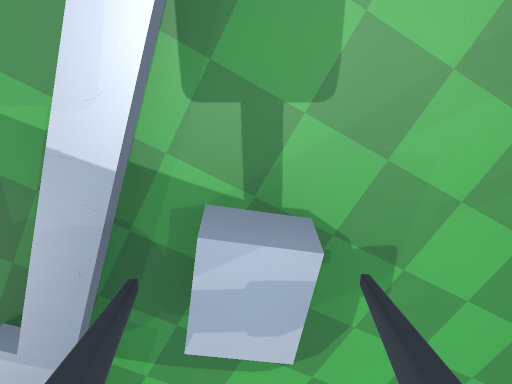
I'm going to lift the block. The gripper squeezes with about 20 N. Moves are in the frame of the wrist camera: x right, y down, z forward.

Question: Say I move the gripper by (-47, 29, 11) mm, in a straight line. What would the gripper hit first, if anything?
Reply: The block

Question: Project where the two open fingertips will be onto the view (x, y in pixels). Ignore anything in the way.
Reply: (32, 345) and (239, 341)

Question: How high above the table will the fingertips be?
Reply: 19 mm

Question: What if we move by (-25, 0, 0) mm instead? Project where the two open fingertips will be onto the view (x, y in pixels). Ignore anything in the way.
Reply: (72, 283) and (295, 279)

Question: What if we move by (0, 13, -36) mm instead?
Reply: (94, 365) and (398, 357)
